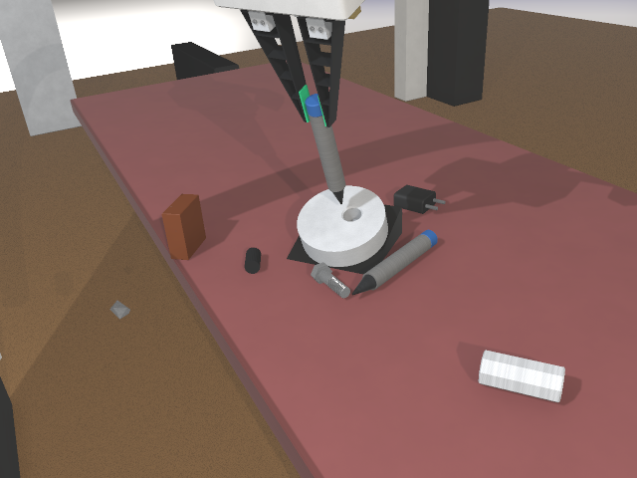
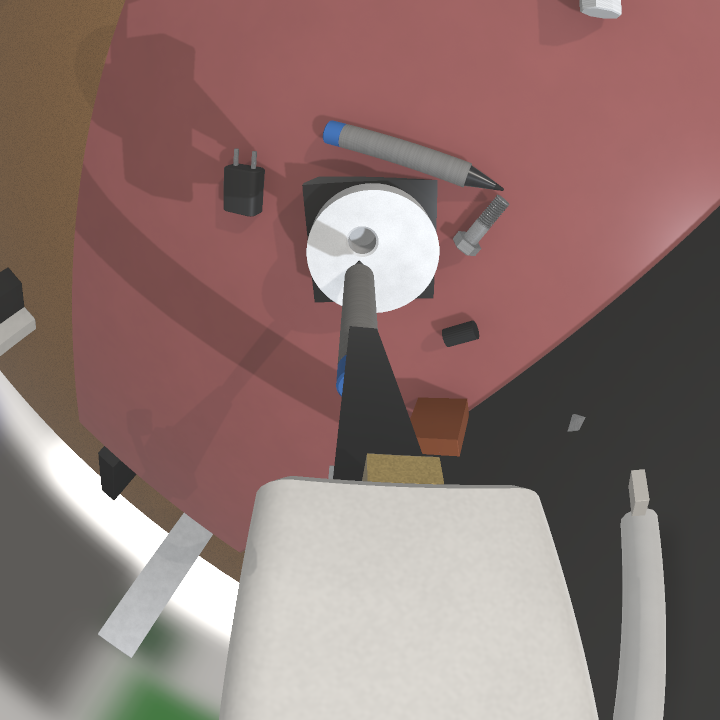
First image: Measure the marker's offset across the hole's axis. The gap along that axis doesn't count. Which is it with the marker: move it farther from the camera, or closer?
Move it closer to the camera, 8.1 mm.
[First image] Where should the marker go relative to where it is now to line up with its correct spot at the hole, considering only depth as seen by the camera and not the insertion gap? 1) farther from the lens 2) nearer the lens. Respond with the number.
2
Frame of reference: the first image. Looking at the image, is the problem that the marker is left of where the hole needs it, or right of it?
It's left of it.
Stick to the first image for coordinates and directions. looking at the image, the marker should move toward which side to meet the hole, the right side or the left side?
the right side
